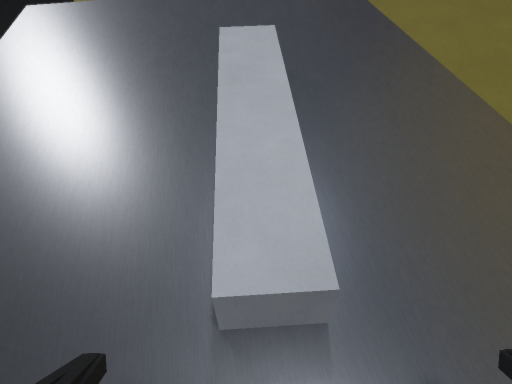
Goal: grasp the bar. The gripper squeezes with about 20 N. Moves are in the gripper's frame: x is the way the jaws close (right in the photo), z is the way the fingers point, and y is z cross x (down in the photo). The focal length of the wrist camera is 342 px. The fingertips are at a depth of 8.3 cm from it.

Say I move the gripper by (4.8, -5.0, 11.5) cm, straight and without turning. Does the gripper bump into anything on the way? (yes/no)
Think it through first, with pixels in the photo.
Path of the gripper's tip: (301, 360) to (361, 149)
Height above the table: 5.1 cm to 1.5 cm
After 7.8 cm, a finger hits the bar at (232, 207).
Answer: yes

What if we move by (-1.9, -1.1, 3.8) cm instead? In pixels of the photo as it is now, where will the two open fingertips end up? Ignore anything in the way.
(97, 268) and (369, 265)

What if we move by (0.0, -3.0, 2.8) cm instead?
(139, 218) and (442, 215)
